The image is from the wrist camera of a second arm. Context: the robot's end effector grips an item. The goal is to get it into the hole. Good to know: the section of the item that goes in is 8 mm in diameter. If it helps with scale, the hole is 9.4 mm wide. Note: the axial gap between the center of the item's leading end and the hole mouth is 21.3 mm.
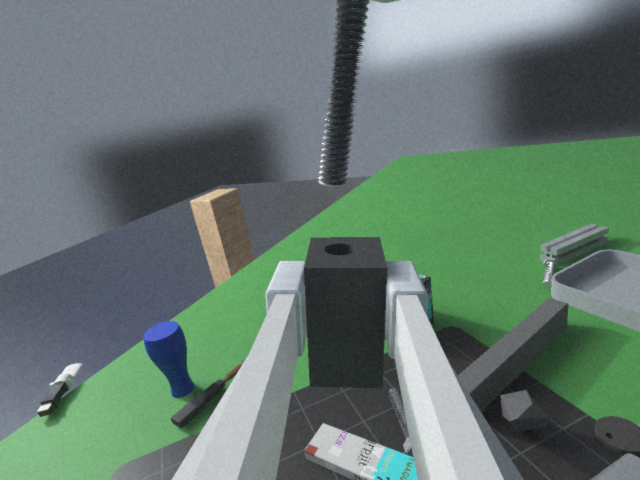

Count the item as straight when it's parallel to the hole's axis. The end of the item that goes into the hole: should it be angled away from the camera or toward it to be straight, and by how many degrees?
Toward the camera, 2°
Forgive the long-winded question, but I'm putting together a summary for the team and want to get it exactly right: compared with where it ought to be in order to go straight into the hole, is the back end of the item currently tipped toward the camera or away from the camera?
Toward
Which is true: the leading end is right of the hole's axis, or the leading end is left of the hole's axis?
Left
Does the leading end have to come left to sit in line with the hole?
No
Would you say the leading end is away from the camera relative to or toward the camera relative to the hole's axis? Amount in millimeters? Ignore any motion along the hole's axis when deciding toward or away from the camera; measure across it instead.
4.6 mm toward
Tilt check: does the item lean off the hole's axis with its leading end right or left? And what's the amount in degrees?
7° left
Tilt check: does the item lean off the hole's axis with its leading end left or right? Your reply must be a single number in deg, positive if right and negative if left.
-7
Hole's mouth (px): (339, 249)
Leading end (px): (332, 184)
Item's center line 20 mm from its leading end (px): (340, 107)
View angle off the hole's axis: 67°
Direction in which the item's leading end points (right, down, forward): [-0.09, 0.91, 0.40]
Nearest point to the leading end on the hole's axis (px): (338, 180)
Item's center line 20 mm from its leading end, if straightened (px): (330, 107)
